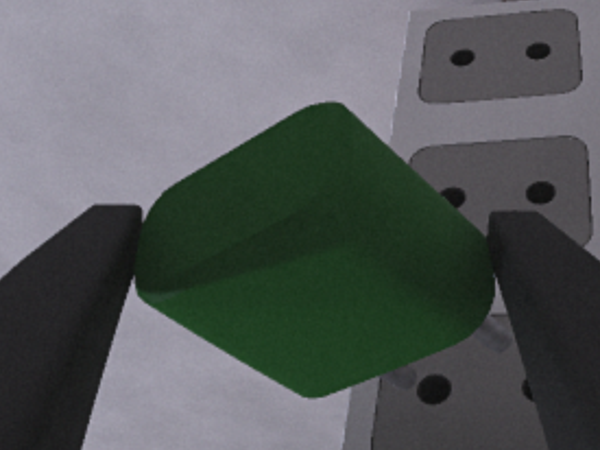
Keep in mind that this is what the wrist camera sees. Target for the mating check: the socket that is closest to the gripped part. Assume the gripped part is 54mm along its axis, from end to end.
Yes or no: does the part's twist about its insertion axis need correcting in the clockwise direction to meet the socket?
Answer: Yes
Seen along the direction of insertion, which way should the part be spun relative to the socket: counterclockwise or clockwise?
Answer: It should be spun clockwise.
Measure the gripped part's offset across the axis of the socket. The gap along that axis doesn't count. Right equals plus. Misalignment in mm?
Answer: -4 mm
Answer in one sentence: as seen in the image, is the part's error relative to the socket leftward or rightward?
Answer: Its error is leftward.
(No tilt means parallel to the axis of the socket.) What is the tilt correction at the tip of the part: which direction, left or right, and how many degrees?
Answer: Left, 24°
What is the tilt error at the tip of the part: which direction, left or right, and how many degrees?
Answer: Right, 24°
